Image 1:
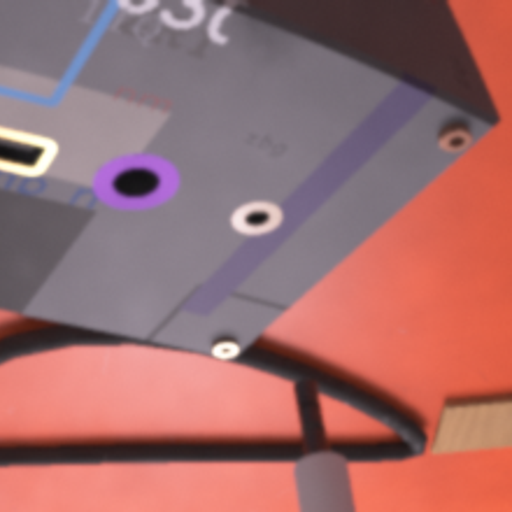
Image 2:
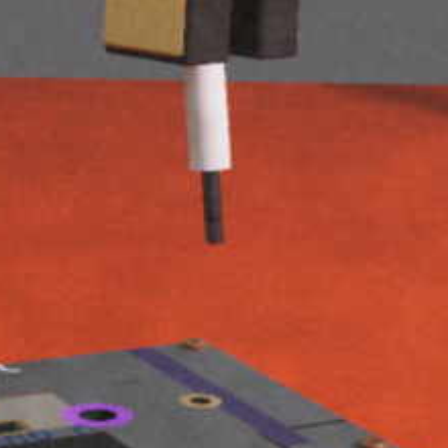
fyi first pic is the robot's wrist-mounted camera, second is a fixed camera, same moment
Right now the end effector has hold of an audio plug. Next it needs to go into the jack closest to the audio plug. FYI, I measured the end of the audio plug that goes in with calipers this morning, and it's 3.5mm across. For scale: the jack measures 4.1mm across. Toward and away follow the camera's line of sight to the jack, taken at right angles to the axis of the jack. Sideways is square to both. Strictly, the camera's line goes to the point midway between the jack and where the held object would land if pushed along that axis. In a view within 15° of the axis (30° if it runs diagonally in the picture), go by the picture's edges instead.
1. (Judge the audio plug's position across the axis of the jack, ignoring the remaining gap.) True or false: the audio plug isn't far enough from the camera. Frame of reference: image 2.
False

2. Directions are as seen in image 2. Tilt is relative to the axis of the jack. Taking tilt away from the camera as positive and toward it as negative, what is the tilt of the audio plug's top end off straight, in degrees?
+3°

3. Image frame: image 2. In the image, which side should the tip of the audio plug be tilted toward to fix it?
Left

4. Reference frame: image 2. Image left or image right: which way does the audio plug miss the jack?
Image right

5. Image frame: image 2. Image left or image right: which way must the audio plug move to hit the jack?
Image left
